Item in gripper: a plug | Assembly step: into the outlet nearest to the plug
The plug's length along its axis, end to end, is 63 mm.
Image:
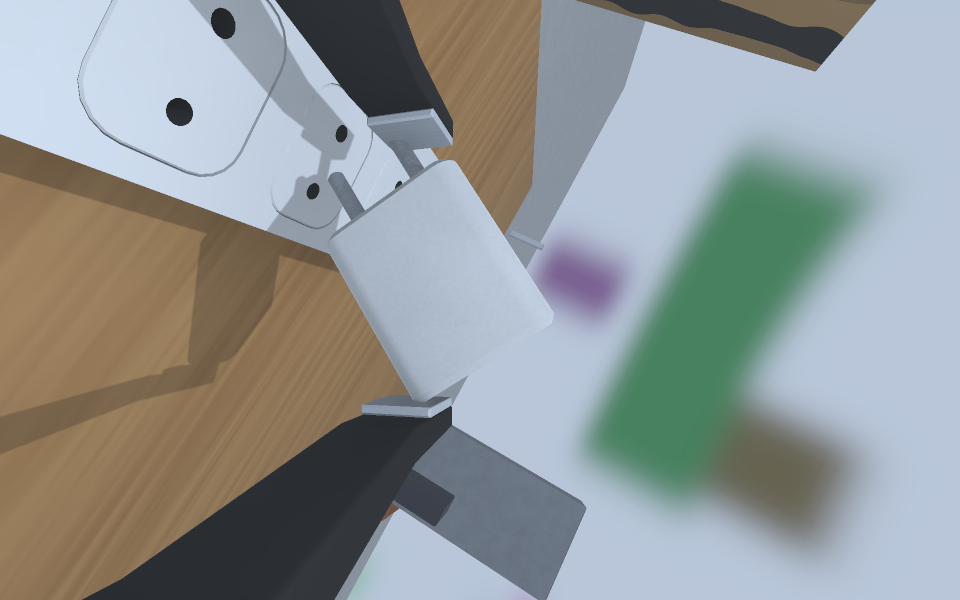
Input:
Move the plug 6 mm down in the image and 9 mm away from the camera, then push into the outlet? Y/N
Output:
No. Swing the plug's rear end 31° up in the image and 3° away from the camera, pivoting on its tip. Then make that move, and slide it straight in.

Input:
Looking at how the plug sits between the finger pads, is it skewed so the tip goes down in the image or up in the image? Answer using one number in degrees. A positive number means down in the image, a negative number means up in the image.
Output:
-58

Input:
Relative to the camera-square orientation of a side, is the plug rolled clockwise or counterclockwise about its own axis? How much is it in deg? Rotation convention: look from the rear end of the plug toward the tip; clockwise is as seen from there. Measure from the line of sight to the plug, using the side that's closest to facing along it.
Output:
11° counterclockwise

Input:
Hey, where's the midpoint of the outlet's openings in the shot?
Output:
[327, 162]

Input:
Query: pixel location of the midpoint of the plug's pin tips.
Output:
[363, 155]

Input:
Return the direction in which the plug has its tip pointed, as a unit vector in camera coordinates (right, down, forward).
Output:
[-0.52, -0.84, 0.14]

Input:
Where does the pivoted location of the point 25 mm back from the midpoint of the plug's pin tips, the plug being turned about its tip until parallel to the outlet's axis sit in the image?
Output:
[444, 191]

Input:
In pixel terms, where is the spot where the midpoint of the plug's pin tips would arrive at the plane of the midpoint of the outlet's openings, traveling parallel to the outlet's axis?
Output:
[312, 132]
